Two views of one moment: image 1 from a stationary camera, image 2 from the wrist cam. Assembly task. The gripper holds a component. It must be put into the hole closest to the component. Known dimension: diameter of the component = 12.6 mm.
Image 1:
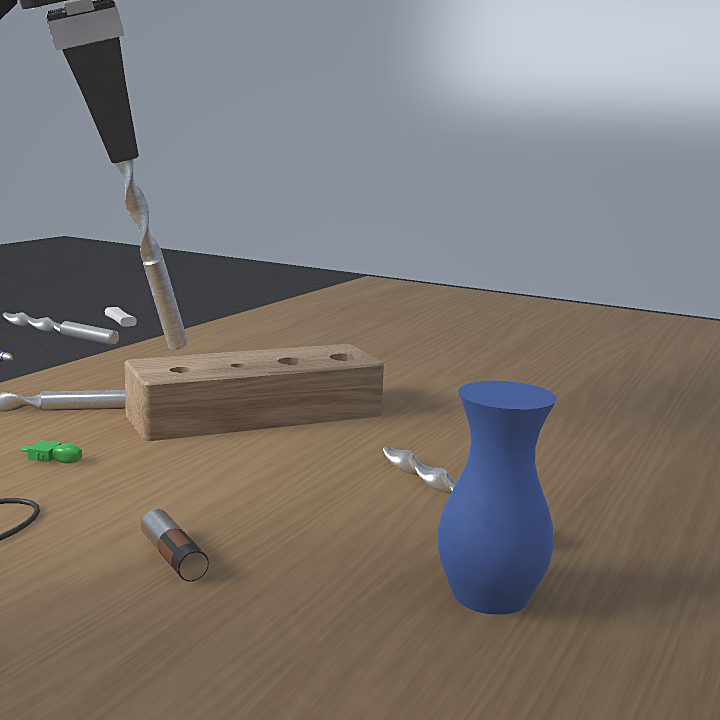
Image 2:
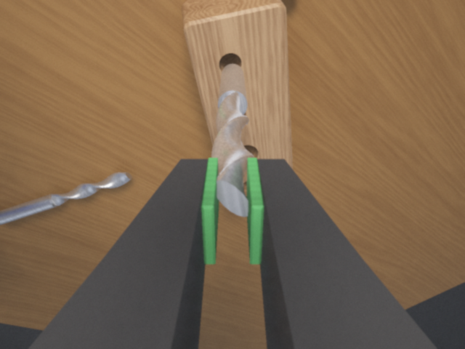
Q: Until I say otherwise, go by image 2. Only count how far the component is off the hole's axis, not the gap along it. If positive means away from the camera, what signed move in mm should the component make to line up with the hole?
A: +1.6 mm
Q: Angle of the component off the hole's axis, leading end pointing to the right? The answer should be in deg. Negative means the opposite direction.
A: 3.5
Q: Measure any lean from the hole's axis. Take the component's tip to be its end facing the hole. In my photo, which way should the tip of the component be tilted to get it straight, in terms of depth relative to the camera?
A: Toward the camera
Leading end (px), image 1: x=178, y=345
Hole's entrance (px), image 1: x=180, y=369
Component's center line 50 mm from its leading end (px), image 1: x=156, y=272
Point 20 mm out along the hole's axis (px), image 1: x=180, y=339
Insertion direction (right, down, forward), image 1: [-0.04, 0.97, 0.26]
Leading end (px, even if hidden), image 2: x=232, y=74
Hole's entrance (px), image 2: x=230, y=64
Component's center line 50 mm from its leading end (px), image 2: x=232, y=99
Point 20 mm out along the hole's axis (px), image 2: x=235, y=80
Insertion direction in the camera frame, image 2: [-0.14, -0.69, 0.71]
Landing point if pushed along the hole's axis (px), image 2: x=229, y=62
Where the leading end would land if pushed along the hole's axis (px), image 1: x=178, y=370
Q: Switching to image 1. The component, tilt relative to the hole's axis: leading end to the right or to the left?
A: Right
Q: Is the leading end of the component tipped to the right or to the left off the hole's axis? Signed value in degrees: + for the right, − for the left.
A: 14.5
